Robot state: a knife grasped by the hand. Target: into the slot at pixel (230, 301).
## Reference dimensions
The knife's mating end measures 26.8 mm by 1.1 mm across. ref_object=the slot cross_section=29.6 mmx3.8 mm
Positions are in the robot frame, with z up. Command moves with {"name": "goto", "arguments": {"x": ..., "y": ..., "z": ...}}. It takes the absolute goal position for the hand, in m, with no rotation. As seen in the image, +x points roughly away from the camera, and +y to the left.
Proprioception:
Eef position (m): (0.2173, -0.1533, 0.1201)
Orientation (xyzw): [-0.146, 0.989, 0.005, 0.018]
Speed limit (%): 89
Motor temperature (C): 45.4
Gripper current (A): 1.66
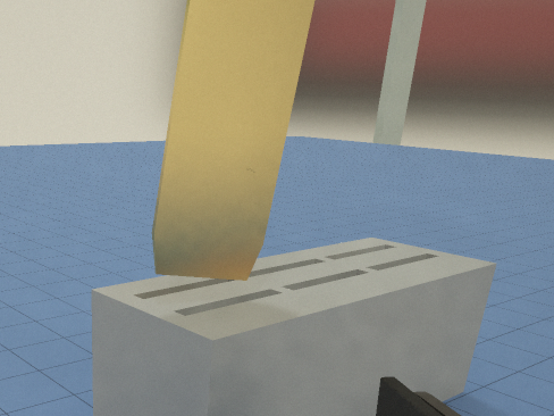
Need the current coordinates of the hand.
(0.2173, -0.1533, 0.1201)

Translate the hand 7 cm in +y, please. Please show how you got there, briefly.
Now at (0.2173, -0.1533, 0.1201)
Move by (0.0000, 0.0700, 0.0000)
x: 0.2173 + 0.0000 = 0.2173
y: -0.1533 + 0.0700 = -0.0833
z: 0.1201 + 0.0000 = 0.1201
So: {"name": "goto", "arguments": {"x": 0.2173, "y": -0.0833, "z": 0.1201}}

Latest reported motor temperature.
45.4 C

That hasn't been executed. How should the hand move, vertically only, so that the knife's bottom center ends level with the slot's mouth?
{"name": "goto", "arguments": {"x": 0.2173, "y": -0.1533, "z": 0.1142}}
